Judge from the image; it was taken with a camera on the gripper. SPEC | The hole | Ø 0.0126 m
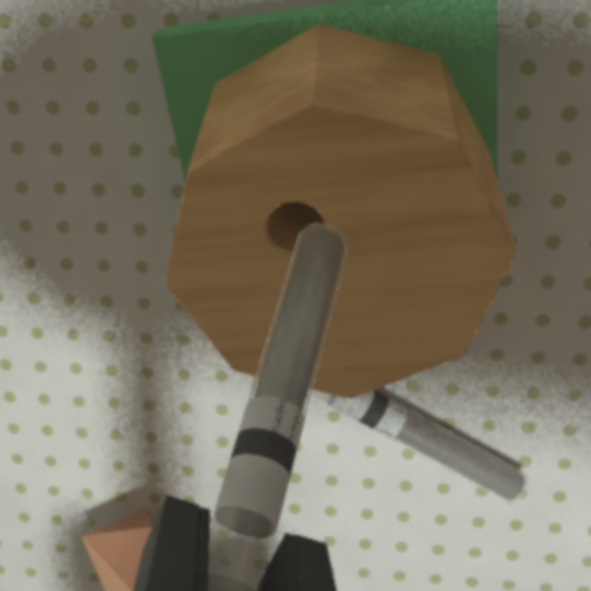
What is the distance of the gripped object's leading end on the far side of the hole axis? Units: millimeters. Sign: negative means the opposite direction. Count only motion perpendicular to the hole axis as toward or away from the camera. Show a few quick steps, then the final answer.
Leading end at (324, 239), hole at (295, 228)
Gap along the axis ≈ 11.6 mm
Pushed straight in, it lands at (325, 211)
Its miss has a component of 19.4 px nearer to the camera
Scale that way ≈ 4.0 px/mm
Offset = 19.4 / 4.0 = 4.8 mm
Final answer: -4.8
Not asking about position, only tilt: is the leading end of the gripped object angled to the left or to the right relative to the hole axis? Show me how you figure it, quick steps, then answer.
Leading end at (324, 239)
50 mm back along its center line: (265, 450)
If it were straight, that would be at (316, 405)
The difference has a component of 48.1 px to the left
At about 6.06 px/mm, that's 48.1 / 6.06 = 7.9 mm
Its rear end leans asin(7.9 / 50) = 9° that way, so its leading end points to the right
Final answer: Right
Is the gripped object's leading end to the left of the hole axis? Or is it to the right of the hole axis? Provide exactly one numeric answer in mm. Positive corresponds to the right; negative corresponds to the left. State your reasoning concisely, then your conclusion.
Leading end at (324, 239), hole at (295, 228)
Gap along the axis ≈ 11.6 mm
Pushed straight in, it lands at (325, 211)
Its miss has a component of 28.7 px to the right
Scale that way ≈ 4.63 px/mm
Offset = 28.7 / 4.63 = 6.2 mm
Final answer: 6.2
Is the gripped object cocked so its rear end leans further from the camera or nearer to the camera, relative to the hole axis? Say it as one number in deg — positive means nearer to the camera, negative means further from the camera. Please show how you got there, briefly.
Leading end at (324, 239)
50 mm back along its center line: (265, 450)
If it were straight, that would be at (316, 405)
The difference has a component of 60.7 px further from the camera
At about 4.39 px/mm, that's 60.7 / 4.39 = 13.8 mm
Its rear end leans asin(13.8 / 50) = 16° that way, so its leading end points nearer to the camera
Final answer: -16
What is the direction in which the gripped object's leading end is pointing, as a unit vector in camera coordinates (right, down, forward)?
[0.26, -0.77, 0.58]
